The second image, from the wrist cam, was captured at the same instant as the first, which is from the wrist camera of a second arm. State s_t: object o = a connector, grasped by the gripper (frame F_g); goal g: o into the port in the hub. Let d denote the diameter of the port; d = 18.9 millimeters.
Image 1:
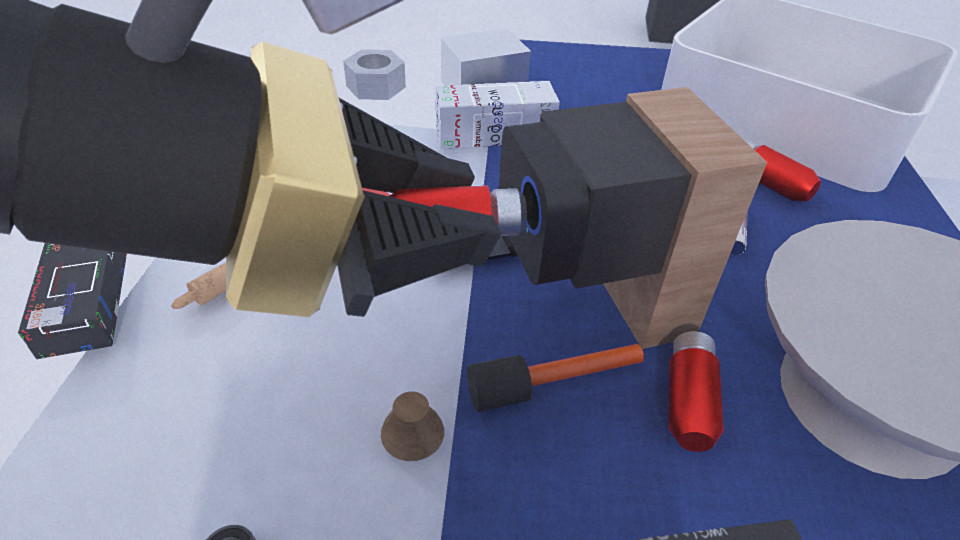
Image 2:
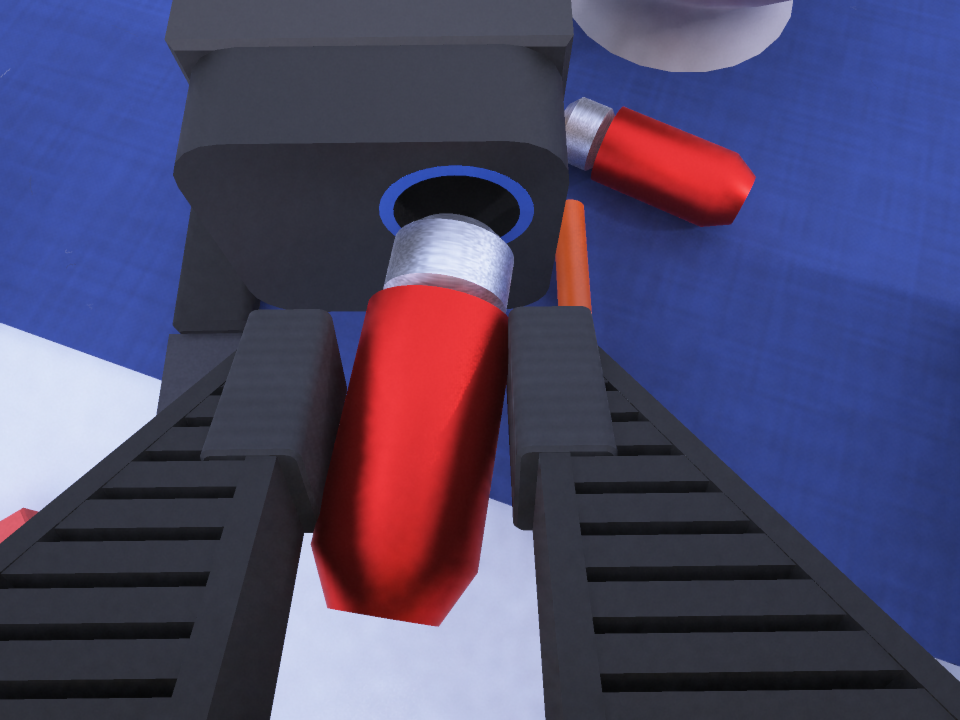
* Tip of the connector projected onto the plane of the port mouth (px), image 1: (530, 210)
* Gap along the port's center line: 2.6 mm
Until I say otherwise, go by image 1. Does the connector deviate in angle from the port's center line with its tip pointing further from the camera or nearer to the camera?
Nearer
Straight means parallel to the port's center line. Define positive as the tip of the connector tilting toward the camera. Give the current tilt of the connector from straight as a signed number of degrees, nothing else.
7
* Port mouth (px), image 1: (530, 205)
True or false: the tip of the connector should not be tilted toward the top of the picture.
False
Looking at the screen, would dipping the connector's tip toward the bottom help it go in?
No
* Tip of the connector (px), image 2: (457, 237)
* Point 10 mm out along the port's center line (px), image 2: (456, 273)
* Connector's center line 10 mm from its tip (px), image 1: (498, 212)
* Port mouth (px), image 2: (456, 213)
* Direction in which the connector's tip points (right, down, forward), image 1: [0.99, -0.06, 0.10]
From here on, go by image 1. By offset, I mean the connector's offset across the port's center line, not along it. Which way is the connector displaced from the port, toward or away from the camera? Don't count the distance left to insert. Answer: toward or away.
away
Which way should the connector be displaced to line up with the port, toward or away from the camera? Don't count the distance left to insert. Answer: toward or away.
toward
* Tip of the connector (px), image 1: (523, 211)
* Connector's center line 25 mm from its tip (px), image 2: (427, 392)
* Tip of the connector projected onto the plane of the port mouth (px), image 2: (457, 222)
